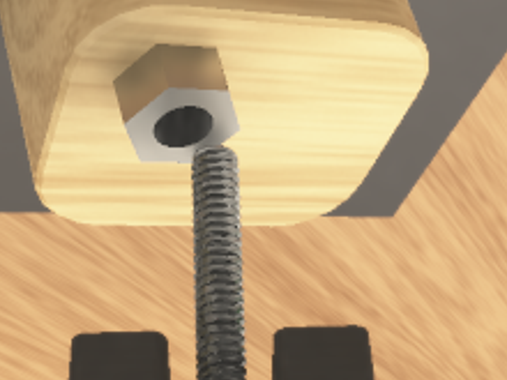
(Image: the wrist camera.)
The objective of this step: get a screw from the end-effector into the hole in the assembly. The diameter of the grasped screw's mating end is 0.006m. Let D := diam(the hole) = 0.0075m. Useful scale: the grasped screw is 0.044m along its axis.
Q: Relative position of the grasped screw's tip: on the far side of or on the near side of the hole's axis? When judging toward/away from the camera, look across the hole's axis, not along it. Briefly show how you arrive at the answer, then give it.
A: Leading end at (215,158), hole at (183,127)
Gap along the axis ≈ 2.1 mm
Pushed straight in, it lands at (211,144)
Its miss has a component of 24.2 px to the far side
Scale that way ≈ 5.15 px/mm
Offset = 24.2 / 5.15 = 4.7 mm
So: far side

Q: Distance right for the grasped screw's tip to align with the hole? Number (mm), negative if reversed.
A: -2.7

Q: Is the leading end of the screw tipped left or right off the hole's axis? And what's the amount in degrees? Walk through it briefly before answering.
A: Leading end at (215,158)
20 mm back along its center line: (219,297)
If it were straight, that would be at (253,291)
The difference has a component of 34.2 px left
At about 8.49 px/mm, that's 34.2 / 8.49 = 4.0 mm
Its tail end leans asin(4.0 / 20) = 12° that way, so its leading end points right
So: 12° right

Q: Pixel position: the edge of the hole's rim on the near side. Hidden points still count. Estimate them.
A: (177,107)

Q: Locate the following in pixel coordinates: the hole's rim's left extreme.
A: (153,135)

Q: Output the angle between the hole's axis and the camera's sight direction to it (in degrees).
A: 51

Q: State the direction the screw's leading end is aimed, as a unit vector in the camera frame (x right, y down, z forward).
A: [-0.04, -0.91, 0.41]

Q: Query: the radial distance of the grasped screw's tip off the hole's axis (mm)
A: 5.4
